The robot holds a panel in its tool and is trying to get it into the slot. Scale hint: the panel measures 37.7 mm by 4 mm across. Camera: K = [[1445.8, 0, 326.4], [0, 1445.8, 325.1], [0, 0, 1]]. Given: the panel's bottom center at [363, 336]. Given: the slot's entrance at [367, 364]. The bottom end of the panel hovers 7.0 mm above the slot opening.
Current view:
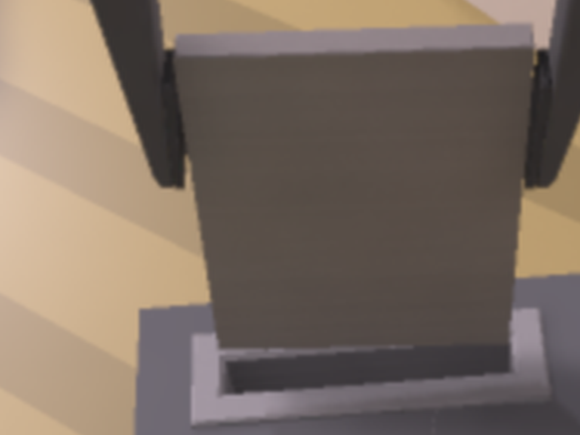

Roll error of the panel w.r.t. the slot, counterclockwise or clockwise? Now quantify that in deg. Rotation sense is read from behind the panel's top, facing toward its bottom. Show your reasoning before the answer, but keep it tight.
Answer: Across its bottom, its midline runs from [219, 339] to [508, 332]
Matched to the slot, that would run from [219, 342] to [507, 329]
So it's rolled about 1° clockwise
Final answer: clockwise, 1°
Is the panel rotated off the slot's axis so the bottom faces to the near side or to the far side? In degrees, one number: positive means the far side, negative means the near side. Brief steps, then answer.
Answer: Bottom at [363, 336]
30 mm back along its center line: [357, 169]
If it were straight, that would be at [342, 196]
The difference has a component of 26.5 px to the far side
At about 6.93 px/mm, that's 26.5 / 6.93 = 3.8 mm
Its top leans asin(3.8 / 30) = 7° that way, so its bottom points to the near side
Final answer: -7
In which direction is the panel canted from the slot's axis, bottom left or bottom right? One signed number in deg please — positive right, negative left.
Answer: -4
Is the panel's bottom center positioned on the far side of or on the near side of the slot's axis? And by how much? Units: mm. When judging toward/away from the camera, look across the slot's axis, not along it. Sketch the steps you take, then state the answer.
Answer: Bottom at [363, 336], slot at [367, 364]
Gap along the axis ≈ 7.0 mm
Pushed straight in, it lands at [367, 363]
Its miss has a component of 0.9 px to the far side
Scale that way ≈ 6.37 px/mm
Offset = 0.9 / 6.37 = 0.1 mm
Final answer: far side, 0.1 mm
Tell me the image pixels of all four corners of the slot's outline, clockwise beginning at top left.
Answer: [223, 358], [510, 335], [515, 370], [223, 393]
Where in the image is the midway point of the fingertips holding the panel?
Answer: [354, 172]
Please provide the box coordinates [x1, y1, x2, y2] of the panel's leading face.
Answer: [218, 320, 509, 351]
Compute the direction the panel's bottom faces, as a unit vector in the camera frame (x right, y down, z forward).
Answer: [0.04, 0.64, 0.76]
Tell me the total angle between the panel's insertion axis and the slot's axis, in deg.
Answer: 8°
